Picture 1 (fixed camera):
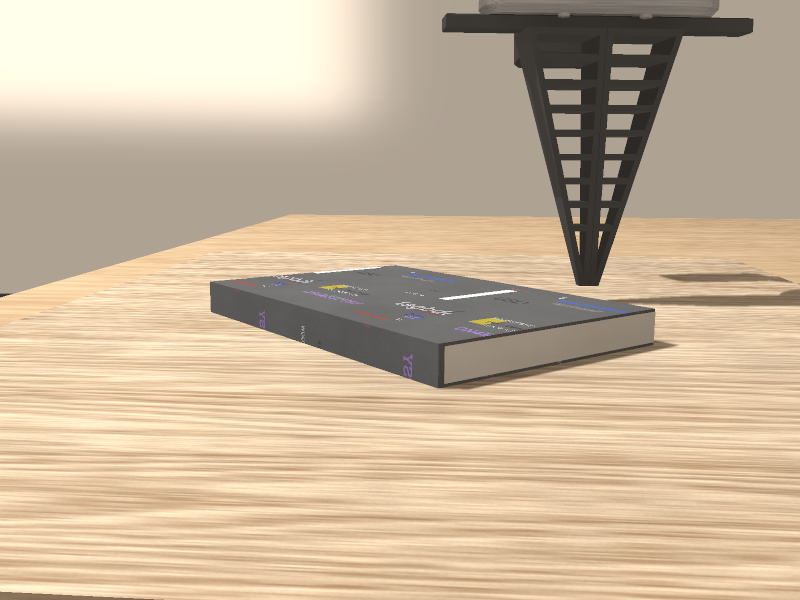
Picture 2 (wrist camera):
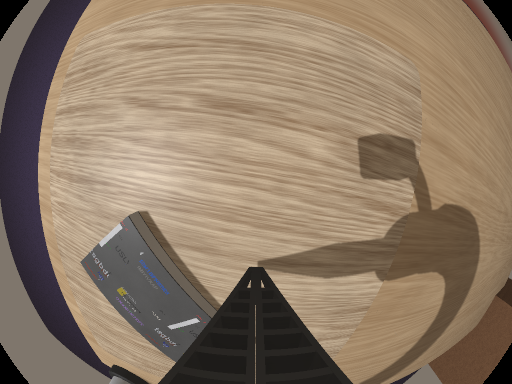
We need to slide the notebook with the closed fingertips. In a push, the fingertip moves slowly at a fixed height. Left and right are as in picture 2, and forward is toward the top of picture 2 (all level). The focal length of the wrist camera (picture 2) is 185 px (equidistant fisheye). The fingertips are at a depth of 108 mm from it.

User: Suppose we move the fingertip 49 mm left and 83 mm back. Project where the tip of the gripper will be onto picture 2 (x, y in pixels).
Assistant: [200, 340]

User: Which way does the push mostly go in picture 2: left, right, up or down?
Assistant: down

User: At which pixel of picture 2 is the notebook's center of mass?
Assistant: [157, 310]

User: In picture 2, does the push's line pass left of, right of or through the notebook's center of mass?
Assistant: Right of it

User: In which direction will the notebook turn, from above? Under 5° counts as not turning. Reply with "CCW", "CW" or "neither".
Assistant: CW

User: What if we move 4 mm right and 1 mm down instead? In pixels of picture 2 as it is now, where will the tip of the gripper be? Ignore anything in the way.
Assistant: [262, 269]
